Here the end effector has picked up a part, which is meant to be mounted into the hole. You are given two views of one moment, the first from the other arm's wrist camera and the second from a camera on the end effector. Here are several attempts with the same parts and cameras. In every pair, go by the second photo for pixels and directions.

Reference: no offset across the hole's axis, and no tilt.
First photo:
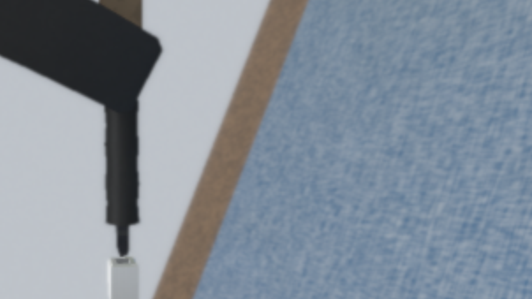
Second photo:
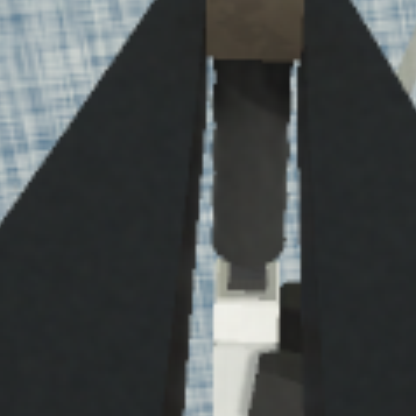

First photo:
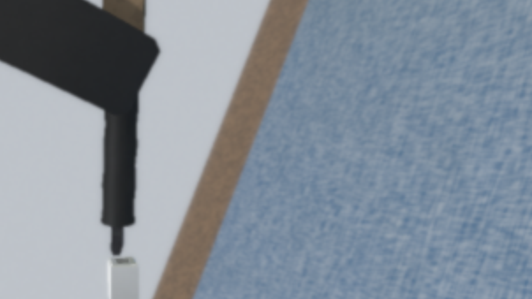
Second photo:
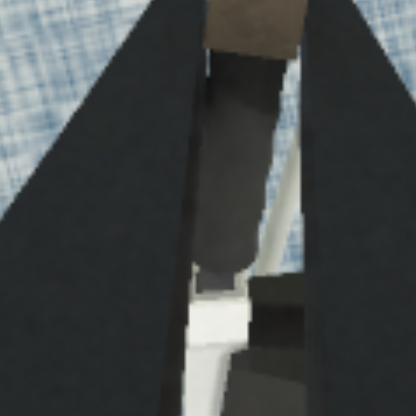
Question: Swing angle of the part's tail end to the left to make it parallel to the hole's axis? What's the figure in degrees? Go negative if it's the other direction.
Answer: 5
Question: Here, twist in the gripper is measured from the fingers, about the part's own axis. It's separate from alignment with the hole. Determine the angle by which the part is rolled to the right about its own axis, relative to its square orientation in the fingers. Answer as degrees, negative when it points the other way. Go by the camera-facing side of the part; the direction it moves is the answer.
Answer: -3
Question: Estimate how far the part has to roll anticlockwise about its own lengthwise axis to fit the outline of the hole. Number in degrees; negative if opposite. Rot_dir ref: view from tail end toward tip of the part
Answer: 11
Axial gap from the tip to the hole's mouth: 1.3 mm

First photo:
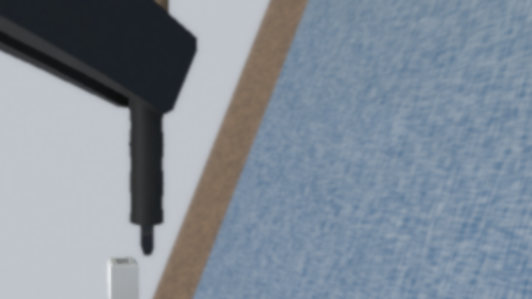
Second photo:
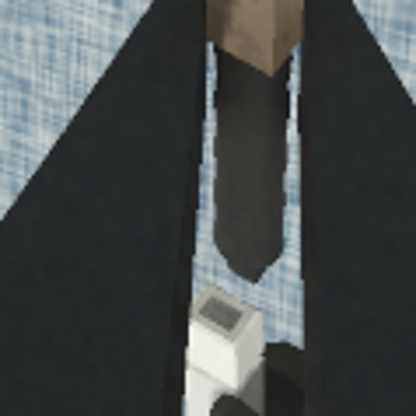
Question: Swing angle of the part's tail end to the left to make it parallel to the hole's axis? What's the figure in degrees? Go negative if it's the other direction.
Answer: 2
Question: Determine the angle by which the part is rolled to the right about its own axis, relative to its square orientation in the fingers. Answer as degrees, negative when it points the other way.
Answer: -32
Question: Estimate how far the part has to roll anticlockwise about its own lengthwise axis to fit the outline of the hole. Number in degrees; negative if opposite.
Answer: 1
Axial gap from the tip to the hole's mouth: 1.2 mm
